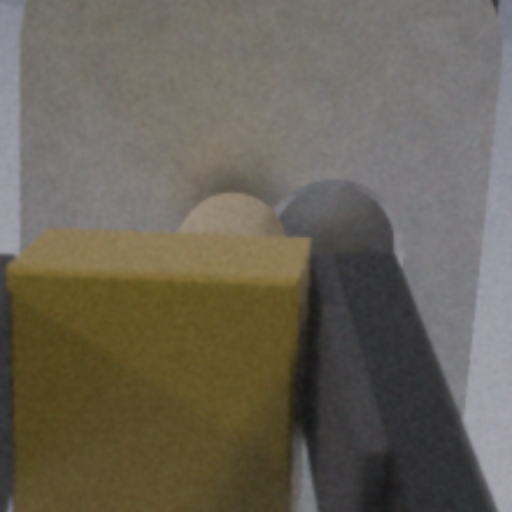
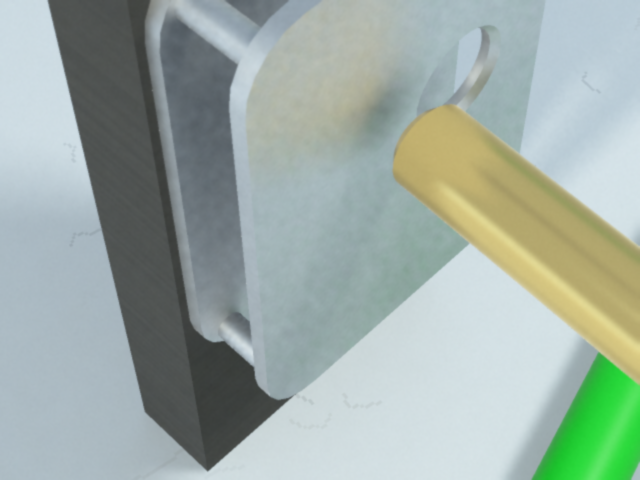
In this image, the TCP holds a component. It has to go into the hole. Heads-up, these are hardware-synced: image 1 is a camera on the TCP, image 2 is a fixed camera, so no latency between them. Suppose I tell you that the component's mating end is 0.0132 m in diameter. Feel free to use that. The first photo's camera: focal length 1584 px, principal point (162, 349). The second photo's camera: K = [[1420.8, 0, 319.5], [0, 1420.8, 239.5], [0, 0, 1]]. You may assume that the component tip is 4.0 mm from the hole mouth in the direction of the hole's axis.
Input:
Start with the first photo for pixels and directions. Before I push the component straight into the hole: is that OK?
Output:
No. Tilt the component's tail end 5° right and 4° farther from the camera, pivoting on its tip. Shift the component 12 mm right and 2 mm farther from the camera. Then guide it straight in.
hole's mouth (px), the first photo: (332, 248)
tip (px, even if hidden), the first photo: (234, 242)
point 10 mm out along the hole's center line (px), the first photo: (335, 272)
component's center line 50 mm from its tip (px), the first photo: (179, 353)
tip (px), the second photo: (420, 139)
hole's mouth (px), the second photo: (459, 80)
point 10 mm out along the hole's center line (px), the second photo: (513, 118)
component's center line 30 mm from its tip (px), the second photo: (583, 269)
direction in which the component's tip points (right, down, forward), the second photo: [-0.64, -0.58, 0.50]
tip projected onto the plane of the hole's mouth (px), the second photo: (399, 123)
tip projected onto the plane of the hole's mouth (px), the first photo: (234, 233)

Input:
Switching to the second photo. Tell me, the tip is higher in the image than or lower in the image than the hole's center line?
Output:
lower

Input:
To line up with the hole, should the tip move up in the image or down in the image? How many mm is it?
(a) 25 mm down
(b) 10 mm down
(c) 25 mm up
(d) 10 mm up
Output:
d
